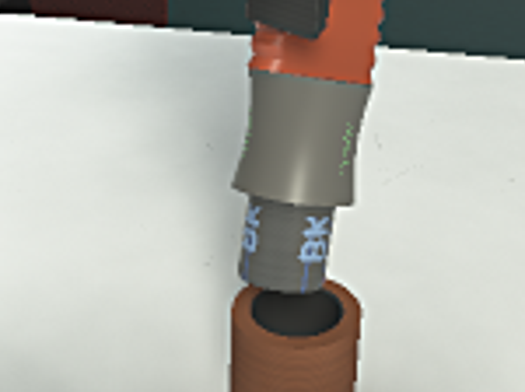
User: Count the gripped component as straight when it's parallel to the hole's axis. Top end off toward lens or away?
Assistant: away
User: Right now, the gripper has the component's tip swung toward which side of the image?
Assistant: Left
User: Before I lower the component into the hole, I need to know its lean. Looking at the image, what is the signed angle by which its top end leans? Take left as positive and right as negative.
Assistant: -6°
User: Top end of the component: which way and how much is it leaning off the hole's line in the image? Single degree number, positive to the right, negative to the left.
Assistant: 6°
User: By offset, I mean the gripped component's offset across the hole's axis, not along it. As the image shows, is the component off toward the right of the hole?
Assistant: No
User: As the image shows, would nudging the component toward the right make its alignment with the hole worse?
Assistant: No
